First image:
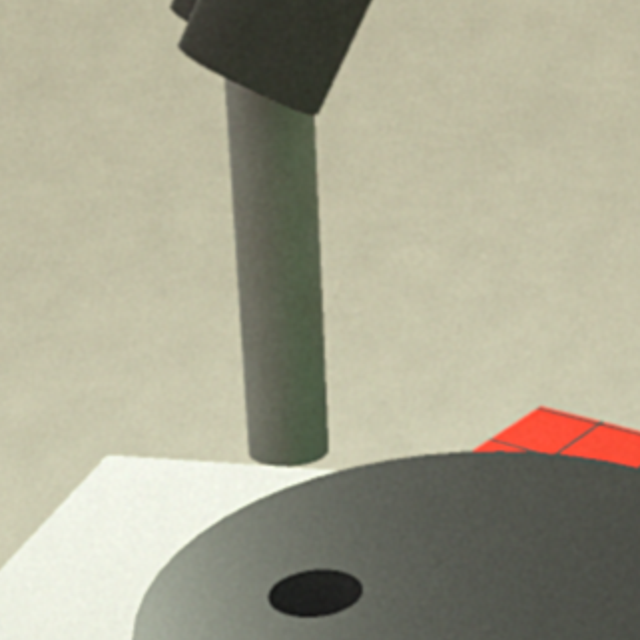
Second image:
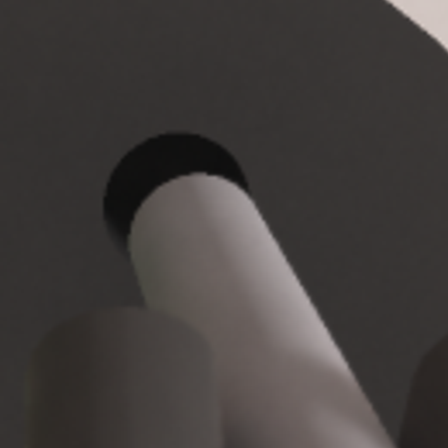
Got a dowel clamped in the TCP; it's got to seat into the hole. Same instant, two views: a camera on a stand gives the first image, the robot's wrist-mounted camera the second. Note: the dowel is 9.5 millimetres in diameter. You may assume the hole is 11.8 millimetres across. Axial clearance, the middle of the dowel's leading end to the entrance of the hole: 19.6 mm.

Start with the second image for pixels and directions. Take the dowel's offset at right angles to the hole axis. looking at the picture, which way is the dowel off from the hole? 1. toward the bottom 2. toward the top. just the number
2
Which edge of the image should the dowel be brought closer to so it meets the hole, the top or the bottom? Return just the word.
bottom
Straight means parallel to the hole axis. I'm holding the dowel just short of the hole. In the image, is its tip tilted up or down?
Up
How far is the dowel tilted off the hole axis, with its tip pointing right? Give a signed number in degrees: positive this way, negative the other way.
-3
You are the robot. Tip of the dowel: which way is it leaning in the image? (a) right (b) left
b
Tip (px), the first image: (288, 450)
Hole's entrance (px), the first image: (315, 592)
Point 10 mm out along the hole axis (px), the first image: (308, 521)
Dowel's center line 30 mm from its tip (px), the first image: (275, 198)
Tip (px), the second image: (195, 240)
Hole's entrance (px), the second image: (176, 206)
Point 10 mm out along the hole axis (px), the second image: (185, 231)
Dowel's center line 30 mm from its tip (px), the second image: (256, 374)
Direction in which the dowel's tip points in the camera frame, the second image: [0.00, -0.41, 0.91]
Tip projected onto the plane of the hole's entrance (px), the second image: (177, 189)
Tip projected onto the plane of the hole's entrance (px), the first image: (304, 594)
